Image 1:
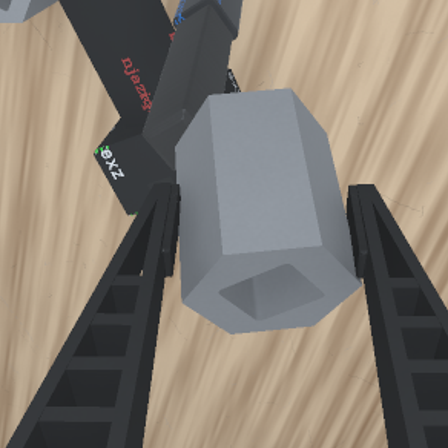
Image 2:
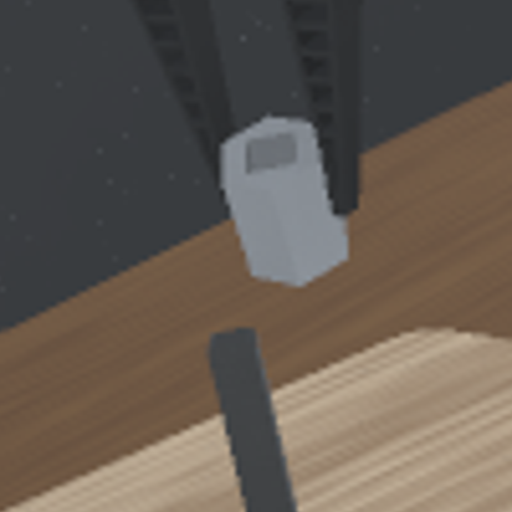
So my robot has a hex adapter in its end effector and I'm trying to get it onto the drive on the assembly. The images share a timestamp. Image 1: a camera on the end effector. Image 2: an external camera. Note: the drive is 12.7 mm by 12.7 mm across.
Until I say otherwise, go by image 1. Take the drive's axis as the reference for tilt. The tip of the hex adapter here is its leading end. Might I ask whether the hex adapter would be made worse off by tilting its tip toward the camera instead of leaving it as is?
Yes
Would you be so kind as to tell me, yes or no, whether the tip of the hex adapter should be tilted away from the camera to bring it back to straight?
Yes
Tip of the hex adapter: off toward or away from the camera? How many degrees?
Toward, 14°
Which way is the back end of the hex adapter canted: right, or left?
It's canted right.
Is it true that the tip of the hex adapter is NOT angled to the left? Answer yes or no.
no
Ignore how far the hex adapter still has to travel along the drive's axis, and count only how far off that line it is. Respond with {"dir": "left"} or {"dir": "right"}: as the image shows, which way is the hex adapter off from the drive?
{"dir": "right"}
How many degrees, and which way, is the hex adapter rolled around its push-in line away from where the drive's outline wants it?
2° clockwise.
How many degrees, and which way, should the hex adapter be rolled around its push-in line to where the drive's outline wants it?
2° counterclockwise.
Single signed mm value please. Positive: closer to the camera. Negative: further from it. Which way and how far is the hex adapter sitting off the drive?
17
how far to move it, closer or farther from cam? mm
farther, 17 mm
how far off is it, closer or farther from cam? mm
closer, 17 mm
